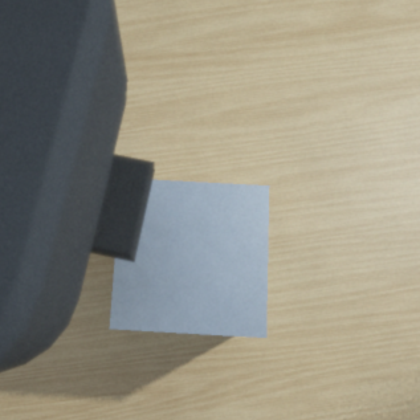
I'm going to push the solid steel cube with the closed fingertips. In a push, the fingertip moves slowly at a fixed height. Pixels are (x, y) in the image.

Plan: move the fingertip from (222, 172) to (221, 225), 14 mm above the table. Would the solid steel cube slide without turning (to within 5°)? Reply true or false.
false
